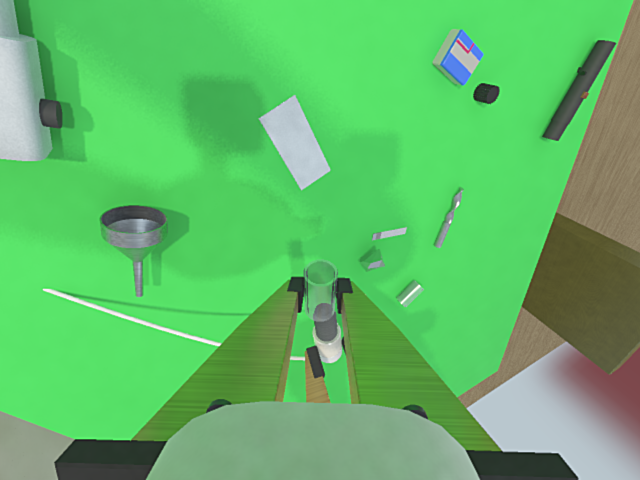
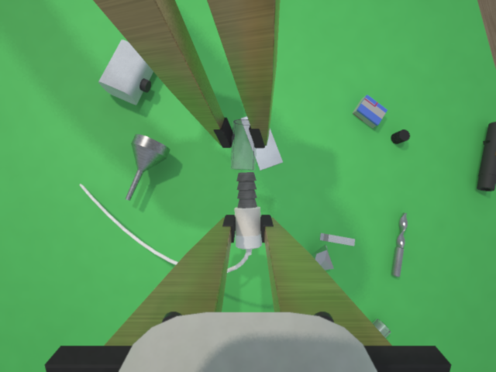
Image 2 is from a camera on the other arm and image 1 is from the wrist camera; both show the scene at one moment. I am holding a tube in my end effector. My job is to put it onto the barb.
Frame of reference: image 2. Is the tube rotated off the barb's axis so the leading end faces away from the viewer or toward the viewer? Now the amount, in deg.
Away, 2 degrees

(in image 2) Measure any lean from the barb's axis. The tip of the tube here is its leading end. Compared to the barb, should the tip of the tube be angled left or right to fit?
Right.
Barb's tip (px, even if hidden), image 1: (324,310)
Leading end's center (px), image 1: (319,308)
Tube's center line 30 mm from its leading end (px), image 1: (320,275)
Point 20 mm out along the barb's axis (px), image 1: (321,290)
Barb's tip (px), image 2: (246,172)
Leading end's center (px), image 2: (242,169)
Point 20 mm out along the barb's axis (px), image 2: (245,143)
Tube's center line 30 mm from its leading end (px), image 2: (245,126)
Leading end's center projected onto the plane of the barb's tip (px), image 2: (243,172)
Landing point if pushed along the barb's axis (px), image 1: (319,310)
